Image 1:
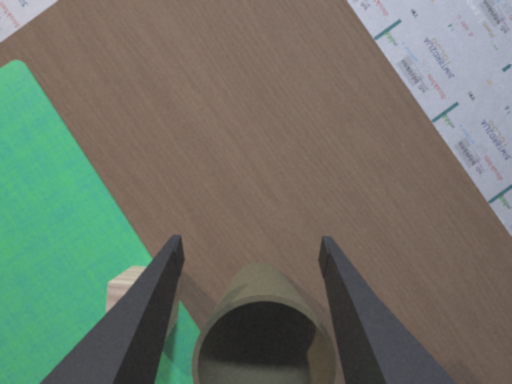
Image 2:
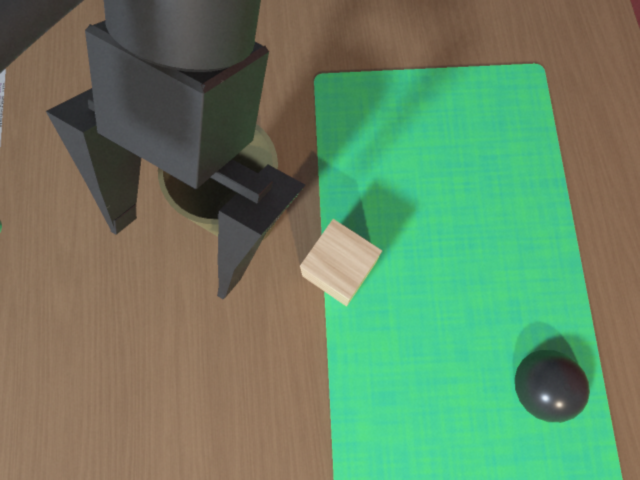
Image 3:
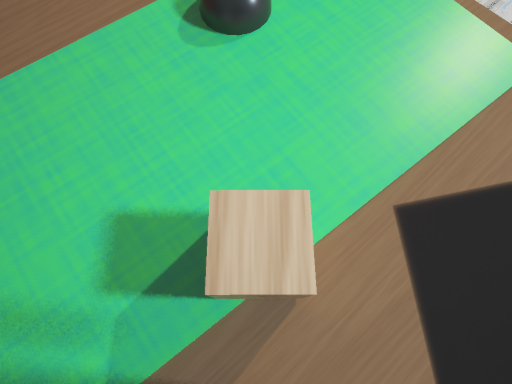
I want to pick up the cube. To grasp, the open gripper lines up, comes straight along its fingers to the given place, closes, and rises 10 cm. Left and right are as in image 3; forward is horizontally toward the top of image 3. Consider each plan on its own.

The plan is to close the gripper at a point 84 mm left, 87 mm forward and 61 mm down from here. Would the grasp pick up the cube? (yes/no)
yes

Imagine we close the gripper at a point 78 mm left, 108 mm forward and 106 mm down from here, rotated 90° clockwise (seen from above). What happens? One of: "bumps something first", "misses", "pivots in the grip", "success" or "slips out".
bumps something first

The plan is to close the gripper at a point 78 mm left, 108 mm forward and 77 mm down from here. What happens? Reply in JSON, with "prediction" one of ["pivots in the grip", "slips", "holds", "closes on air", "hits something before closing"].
{"prediction": "hits something before closing"}

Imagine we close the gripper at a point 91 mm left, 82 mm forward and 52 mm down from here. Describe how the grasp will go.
The fingers miss it, and close on air.

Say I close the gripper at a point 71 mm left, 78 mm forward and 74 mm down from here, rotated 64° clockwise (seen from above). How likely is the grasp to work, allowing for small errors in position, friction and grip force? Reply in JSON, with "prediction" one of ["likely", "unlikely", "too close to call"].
{"prediction": "likely"}
